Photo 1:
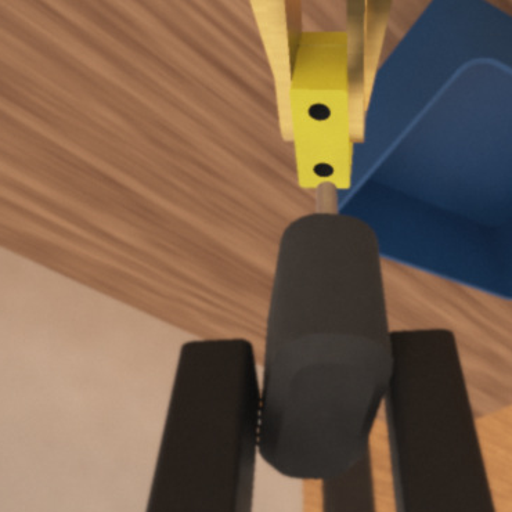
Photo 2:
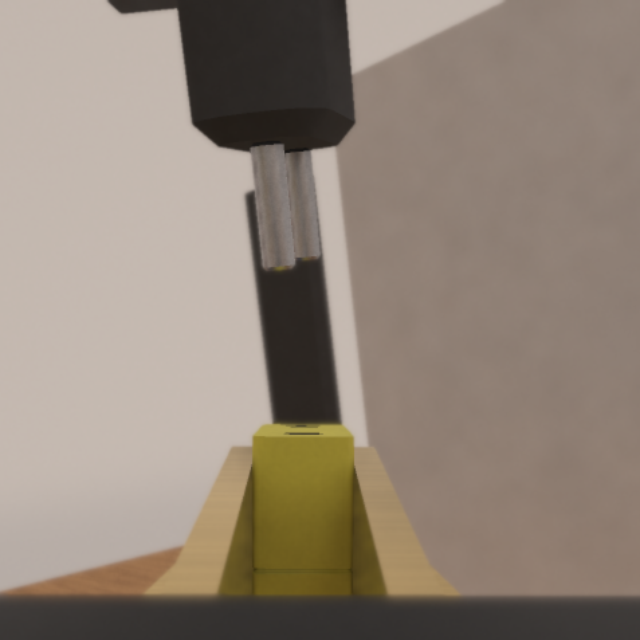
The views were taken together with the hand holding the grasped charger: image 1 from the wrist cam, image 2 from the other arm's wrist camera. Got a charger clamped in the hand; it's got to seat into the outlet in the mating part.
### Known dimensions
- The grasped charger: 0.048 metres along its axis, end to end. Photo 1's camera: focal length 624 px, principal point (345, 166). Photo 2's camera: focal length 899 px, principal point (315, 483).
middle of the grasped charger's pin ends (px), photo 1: (319, 223)
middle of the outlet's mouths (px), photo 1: (321, 142)
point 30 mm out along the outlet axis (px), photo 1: (309, 240)
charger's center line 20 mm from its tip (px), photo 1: (320, 290)
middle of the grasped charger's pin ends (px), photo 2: (294, 264)
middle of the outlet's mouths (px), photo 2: (303, 429)
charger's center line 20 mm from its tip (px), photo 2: (279, 114)
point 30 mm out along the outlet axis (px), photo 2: (304, 215)
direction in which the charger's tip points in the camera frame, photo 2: [0.09, 0.95, 0.29]
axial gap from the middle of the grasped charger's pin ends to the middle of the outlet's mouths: 23.6 mm
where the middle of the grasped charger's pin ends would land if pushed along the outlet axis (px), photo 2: (293, 429)
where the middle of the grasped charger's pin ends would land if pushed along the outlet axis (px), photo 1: (327, 148)

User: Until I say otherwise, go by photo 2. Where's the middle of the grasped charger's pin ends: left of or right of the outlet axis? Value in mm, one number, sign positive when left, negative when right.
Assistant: 1.4

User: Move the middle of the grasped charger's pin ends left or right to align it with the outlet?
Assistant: right

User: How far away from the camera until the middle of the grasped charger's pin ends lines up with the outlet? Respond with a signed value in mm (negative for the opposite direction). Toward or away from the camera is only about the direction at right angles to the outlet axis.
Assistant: -2.0

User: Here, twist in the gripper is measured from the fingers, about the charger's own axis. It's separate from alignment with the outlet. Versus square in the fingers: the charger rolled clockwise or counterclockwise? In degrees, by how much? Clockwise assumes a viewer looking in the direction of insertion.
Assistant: 11.8° clockwise

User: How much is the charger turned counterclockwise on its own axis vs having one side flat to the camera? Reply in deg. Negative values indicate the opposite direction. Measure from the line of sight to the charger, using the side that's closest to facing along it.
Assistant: -12.2

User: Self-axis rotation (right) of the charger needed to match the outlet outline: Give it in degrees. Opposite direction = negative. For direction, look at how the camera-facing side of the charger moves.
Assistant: 11.8

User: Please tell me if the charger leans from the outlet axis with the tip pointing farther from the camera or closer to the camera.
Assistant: farther

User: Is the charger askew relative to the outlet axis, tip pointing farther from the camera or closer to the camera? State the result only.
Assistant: farther

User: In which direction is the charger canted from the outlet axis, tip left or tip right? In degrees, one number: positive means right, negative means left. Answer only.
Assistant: 6.0

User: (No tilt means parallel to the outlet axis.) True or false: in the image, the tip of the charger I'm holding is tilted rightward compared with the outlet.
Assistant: True
